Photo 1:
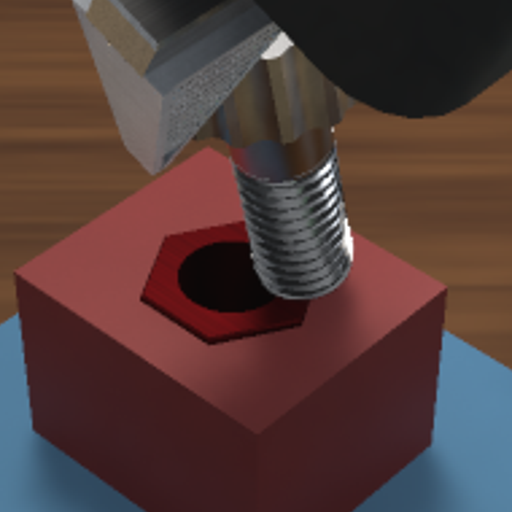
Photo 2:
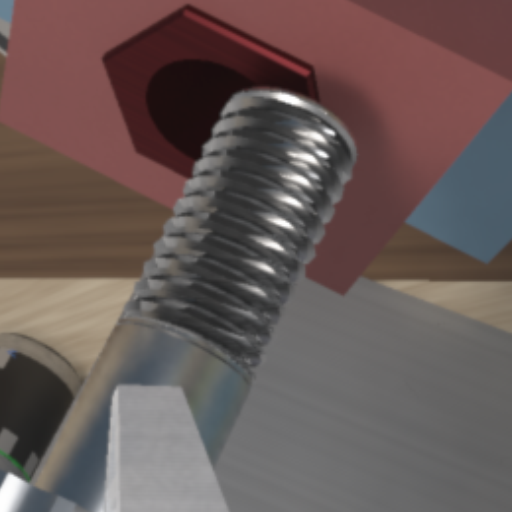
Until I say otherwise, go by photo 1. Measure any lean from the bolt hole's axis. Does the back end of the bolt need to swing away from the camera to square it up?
Yes
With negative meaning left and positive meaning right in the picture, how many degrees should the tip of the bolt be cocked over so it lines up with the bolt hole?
-8°
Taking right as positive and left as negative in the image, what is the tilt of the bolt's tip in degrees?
8°
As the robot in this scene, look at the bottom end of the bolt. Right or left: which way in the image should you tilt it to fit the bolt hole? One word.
left
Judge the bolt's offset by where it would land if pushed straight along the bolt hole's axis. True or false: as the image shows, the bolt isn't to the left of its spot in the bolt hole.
True
